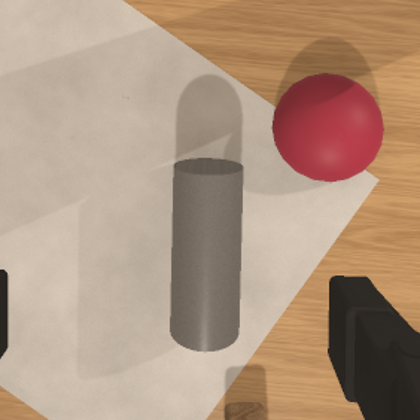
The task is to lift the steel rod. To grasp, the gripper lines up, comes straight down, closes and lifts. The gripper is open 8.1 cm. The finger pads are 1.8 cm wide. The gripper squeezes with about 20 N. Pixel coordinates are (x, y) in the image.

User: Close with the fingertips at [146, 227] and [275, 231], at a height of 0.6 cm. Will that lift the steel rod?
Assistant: Yes.
